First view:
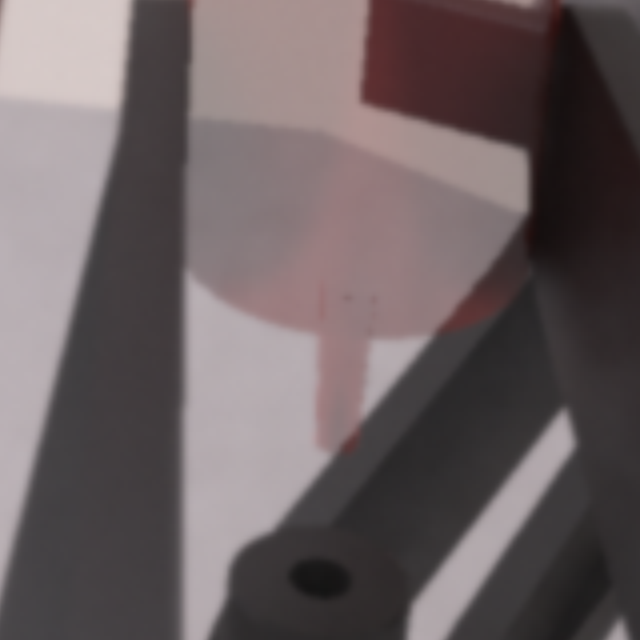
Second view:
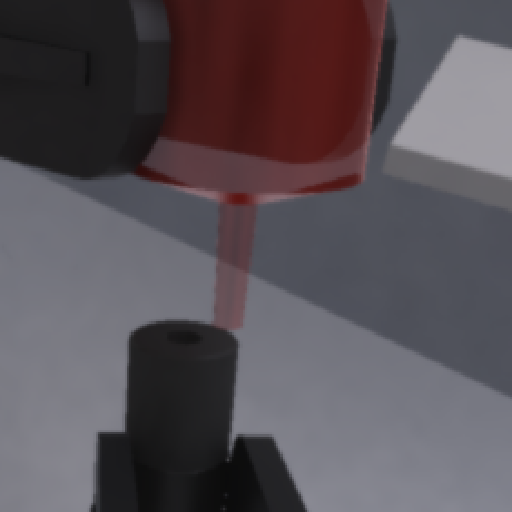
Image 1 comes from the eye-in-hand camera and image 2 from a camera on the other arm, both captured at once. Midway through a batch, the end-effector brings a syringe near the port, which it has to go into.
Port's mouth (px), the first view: (320,578)
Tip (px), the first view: (336,441)
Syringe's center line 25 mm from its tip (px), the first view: (361,123)
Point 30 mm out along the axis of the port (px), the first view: (364,177)
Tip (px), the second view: (227,325)
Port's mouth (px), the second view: (183,337)
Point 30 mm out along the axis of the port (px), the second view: (202,60)
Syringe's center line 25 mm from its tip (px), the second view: (250,76)
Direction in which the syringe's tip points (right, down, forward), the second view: [-0.03, 0.92, 0.39]
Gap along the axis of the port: 4.6 mm
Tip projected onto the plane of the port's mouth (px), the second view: (224,366)
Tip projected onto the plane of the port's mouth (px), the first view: (330,496)

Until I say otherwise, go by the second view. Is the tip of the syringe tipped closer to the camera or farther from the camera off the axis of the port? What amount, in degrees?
Closer, 2.4°

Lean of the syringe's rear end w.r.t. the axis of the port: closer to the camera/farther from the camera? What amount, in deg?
Farther, 2.4°

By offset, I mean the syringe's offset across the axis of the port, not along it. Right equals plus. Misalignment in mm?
4.6 mm

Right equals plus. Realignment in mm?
-4.6 mm

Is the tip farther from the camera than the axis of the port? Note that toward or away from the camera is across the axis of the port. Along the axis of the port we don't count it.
No

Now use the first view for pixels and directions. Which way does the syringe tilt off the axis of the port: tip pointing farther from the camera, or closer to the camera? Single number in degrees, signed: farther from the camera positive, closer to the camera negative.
+1.9

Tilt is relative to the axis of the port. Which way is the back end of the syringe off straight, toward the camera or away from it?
Toward the camera, by 1.9°.
